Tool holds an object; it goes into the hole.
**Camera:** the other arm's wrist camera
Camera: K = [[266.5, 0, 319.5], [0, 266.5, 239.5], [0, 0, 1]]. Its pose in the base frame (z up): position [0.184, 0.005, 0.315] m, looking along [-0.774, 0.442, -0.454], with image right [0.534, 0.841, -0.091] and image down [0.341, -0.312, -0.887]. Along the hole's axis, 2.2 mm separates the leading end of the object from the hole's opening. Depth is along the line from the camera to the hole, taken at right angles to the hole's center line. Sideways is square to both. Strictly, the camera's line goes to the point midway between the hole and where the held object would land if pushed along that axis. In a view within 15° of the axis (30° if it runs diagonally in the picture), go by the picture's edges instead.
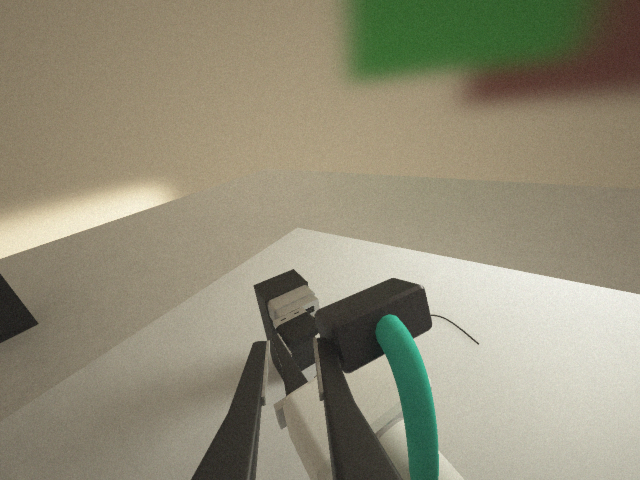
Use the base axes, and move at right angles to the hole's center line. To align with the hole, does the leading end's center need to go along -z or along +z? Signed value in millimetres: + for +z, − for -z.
-8.3
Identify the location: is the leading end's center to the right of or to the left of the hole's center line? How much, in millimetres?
10.3 mm left
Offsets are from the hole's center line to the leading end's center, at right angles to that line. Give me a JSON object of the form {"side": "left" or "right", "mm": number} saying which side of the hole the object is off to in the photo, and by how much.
{"side": "left", "mm": 10.3}
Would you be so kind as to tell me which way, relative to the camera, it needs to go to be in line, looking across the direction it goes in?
Away from the camera
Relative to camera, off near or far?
Near
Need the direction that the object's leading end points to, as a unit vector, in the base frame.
[-1.00, 0.00, 0.06]
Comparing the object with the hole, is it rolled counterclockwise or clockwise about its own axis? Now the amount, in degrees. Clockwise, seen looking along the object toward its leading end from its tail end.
0°
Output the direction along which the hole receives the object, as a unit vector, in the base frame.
[-1.00, 0.00, 0.00]
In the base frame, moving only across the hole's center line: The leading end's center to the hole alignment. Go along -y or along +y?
+y
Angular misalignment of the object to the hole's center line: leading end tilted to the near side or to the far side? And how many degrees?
4° to the near side
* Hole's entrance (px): [300, 314]
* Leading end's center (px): [288, 316]
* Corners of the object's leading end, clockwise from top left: [272, 320], [302, 306], [303, 311], [273, 326]
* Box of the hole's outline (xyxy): [285, 305, 314, 325]
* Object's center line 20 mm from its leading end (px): [297, 328]
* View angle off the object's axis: 49°
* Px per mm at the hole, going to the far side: 0.7
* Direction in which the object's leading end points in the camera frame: [-0.54, -0.40, 0.74]
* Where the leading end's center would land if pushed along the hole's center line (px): [287, 314]
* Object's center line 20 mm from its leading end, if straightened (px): [297, 328]
